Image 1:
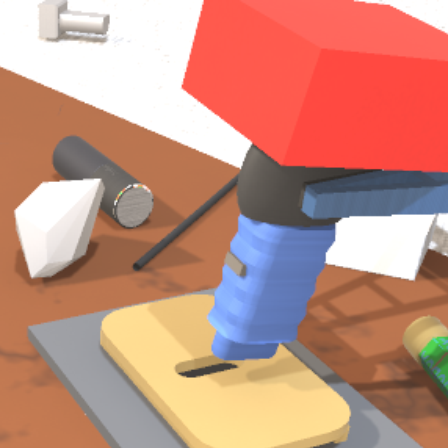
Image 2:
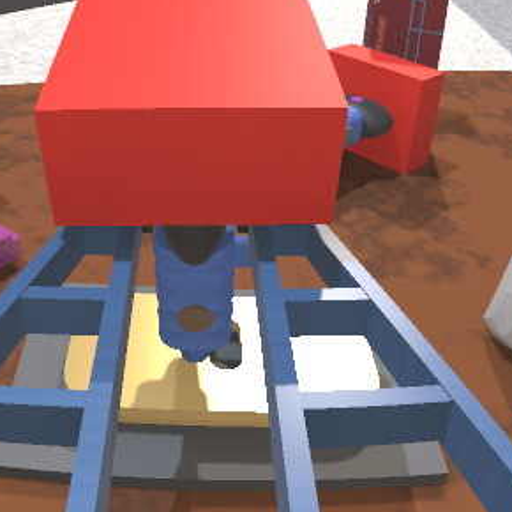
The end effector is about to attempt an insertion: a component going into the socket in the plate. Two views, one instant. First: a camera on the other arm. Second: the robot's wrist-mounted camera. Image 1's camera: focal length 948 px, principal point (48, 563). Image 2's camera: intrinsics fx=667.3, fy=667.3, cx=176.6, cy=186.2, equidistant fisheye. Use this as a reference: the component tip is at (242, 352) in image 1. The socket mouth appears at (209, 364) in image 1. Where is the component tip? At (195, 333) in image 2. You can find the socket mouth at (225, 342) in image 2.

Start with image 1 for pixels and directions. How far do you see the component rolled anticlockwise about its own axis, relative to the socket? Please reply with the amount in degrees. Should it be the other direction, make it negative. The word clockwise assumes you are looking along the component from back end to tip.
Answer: 0.0
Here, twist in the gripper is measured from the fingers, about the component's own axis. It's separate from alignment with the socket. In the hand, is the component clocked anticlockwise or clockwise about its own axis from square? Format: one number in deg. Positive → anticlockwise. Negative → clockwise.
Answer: 0.1
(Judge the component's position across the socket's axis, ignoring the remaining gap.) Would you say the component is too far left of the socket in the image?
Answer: No
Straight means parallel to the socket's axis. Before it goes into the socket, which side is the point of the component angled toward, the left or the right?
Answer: It's angled toward the left.
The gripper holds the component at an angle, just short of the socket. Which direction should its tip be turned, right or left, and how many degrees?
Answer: Right, 10.2 degrees
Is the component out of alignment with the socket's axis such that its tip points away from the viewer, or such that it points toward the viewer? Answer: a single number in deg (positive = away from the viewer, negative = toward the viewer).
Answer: -3.0
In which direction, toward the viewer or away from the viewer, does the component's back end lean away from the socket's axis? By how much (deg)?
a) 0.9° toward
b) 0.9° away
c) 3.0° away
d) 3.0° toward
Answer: c
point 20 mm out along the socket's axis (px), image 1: (218, 288)
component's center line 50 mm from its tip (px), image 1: (320, 133)
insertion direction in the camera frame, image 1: [0.01, 0.73, 0.68]
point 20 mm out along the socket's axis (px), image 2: (232, 271)
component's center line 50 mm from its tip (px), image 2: (193, 139)
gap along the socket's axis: 6 mm
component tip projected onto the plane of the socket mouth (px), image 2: (194, 354)
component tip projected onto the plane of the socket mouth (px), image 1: (239, 375)
